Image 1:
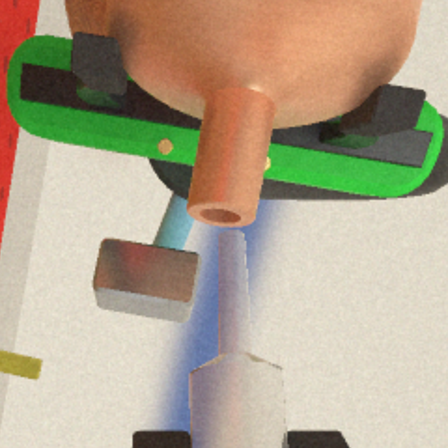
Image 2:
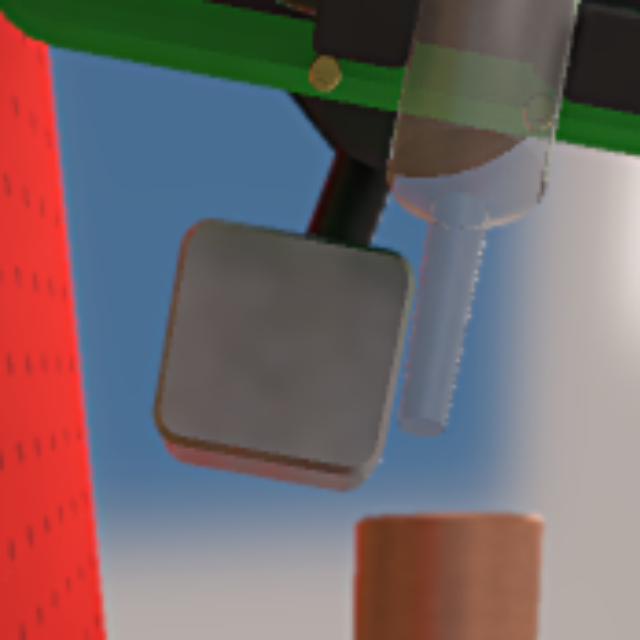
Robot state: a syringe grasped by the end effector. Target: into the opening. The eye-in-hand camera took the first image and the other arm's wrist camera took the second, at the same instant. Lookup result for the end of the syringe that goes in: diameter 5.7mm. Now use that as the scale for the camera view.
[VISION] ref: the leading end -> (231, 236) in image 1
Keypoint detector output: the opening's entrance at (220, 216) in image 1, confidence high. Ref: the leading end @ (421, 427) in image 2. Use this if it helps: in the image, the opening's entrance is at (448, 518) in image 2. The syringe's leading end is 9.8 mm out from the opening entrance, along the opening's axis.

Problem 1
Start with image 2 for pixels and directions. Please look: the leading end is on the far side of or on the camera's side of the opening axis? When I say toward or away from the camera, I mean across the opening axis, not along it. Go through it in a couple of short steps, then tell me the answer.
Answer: Image 2: leading end at (421, 427), opening at (448, 518)
Image 1: leading end at (231, 236), opening at (220, 216)
Let g be the gap along the axis, d the offset away from image 2's camera, and s the offset to the right in image 2
s ≈ -2.6 mm
In image 2 it looks 8.6 mm out along the axis: 1.0 g - 0.06 d = 8.6
In image 1 it looks 2.6 mm across the axis (right is positive): 0.25 d + 0.97 s = 2.6
Solving: g = 9.8 mm, d = 20.5 mm
Final answer: far side

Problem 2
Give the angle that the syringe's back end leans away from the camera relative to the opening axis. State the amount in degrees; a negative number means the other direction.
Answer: 15

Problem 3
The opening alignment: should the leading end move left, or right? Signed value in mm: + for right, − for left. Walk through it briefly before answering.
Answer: Leading end at (421, 427), opening at (448, 518)
Gap along the axis ≈ 9.8 mm
Pushed straight in, it lands at (417, 530)
Its miss has a component of 29.8 px left
Scale that way ≈ 11.39 px/mm
Offset = 29.8 / 11.39 = 2.6 mm
Final answer: 2.6

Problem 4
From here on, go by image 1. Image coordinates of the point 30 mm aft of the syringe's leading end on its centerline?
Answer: (237, 404)

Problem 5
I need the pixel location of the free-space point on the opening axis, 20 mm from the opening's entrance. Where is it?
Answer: (202, 309)

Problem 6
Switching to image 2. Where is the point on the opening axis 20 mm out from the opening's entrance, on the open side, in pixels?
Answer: (458, 247)

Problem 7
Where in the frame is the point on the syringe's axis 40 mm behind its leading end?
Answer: (491, 33)

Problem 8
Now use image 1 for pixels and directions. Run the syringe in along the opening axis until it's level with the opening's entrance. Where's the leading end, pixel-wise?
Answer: (241, 180)
